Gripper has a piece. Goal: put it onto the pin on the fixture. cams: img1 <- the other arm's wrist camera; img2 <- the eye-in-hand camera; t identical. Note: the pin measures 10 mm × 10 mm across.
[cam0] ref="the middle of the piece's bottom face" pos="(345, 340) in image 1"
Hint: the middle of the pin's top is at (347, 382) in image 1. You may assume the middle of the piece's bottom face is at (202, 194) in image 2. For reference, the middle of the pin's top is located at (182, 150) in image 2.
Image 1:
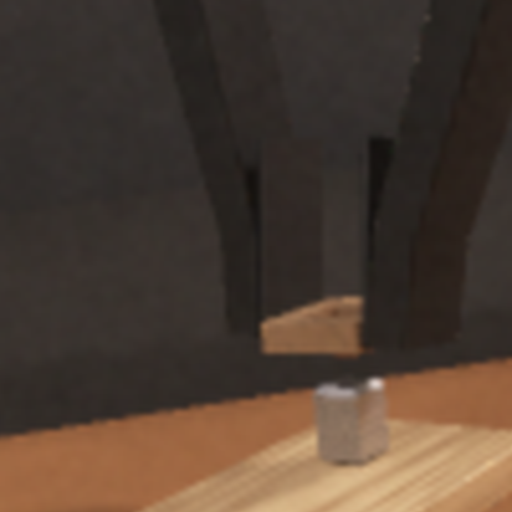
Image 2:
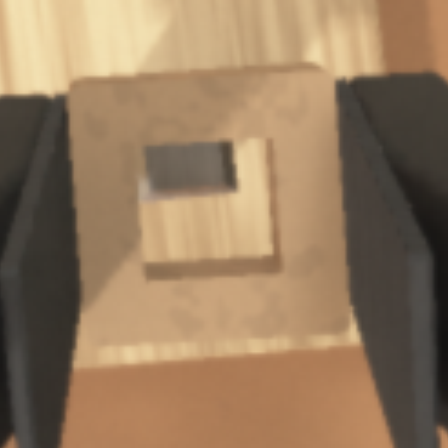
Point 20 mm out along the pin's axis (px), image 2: (186, 200)
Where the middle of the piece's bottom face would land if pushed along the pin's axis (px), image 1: (349, 378)
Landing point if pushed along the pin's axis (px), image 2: (200, 175)
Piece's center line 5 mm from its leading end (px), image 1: (342, 314)
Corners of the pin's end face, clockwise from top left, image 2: (139, 117), (215, 109), (225, 184), (149, 192)
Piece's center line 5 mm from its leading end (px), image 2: (207, 207)

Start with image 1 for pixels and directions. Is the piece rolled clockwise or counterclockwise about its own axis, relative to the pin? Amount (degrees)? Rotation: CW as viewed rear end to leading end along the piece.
Clockwise, 3°

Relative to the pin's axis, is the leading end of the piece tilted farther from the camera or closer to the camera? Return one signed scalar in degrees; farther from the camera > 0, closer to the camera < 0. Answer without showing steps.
-2
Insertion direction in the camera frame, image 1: [0.08, 0.95, 0.29]

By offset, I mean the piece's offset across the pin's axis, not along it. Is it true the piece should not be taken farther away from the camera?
Yes

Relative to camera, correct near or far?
Near
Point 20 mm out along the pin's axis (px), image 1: (338, 280)
